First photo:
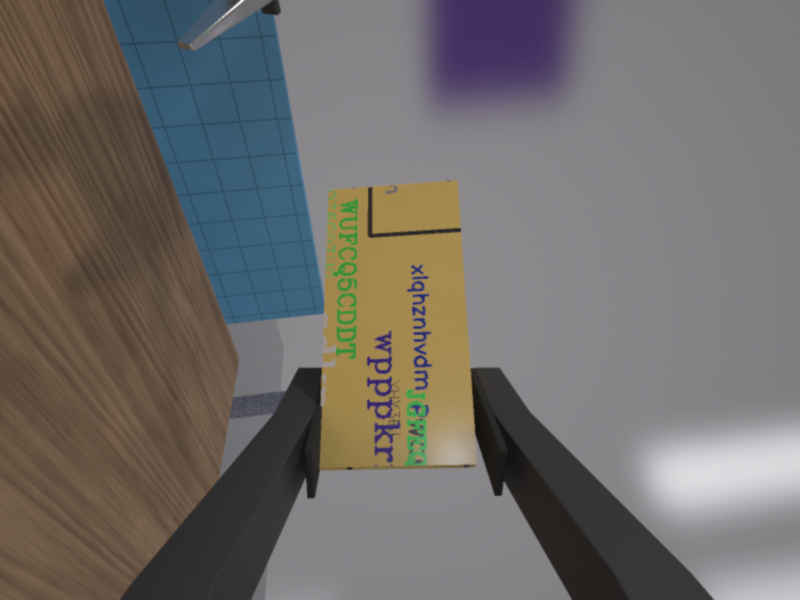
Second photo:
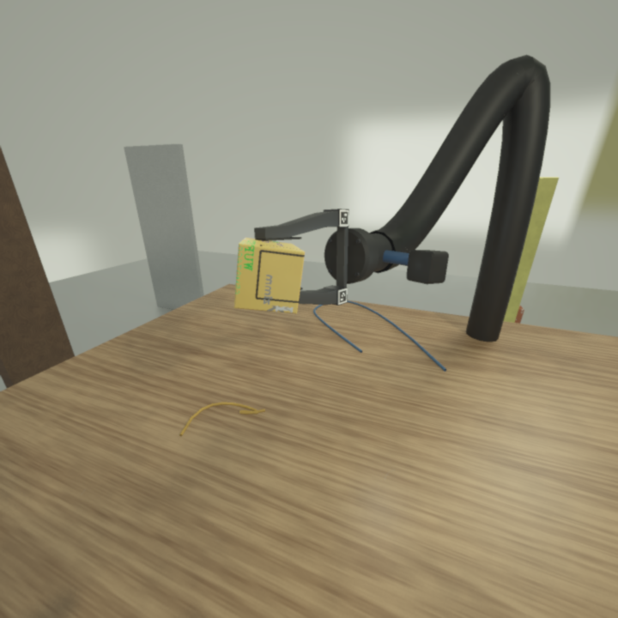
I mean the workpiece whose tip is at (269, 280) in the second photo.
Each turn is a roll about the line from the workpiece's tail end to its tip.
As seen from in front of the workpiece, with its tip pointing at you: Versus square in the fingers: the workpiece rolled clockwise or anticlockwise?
clockwise

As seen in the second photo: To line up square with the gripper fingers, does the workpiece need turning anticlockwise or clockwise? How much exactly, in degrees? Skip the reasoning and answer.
anticlockwise, 9°

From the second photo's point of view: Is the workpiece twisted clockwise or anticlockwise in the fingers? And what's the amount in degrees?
clockwise, 9°
